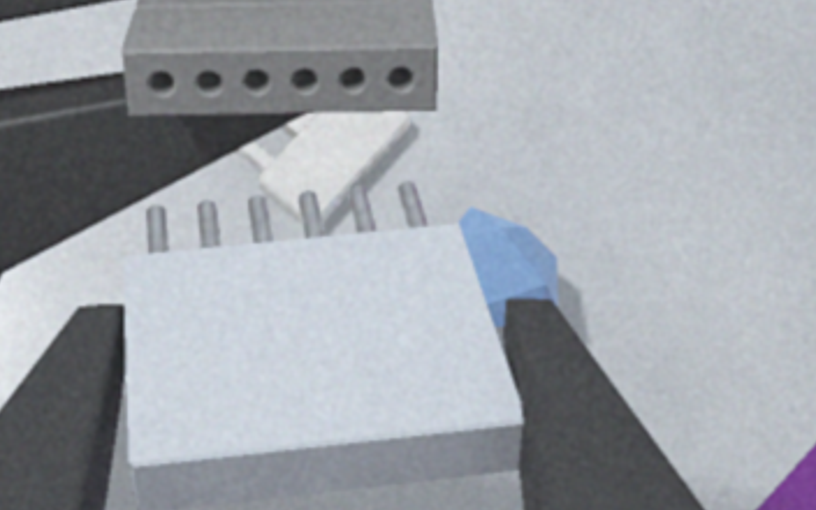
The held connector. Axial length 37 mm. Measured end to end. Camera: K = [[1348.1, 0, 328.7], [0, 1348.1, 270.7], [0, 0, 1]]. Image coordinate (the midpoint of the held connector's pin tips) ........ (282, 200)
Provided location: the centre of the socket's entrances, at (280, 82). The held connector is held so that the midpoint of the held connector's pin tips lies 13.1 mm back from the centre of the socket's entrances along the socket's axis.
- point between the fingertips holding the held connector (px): (315, 318)
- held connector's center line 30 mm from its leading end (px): (320, 411)
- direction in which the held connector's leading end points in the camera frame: [-0.13, -0.63, 0.77]
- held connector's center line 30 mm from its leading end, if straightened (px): (268, 387)
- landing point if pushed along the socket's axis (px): (287, 139)
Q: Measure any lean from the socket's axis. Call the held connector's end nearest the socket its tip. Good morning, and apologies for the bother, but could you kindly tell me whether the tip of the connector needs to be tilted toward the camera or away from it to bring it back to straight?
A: Away
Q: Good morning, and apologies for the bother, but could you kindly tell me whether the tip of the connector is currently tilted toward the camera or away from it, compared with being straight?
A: Toward
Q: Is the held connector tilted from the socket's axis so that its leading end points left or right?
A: left
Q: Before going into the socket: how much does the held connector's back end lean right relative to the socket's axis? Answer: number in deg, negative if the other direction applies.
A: 9
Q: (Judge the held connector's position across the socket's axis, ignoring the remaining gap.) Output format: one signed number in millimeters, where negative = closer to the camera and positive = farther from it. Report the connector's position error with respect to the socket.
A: 6.7
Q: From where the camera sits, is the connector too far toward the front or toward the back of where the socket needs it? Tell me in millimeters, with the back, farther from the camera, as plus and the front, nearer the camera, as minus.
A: +6.7 mm
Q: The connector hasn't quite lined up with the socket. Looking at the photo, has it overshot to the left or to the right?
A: It has overshot to the right.
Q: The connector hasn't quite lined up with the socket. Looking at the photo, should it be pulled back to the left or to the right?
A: It should be pulled back to the left.
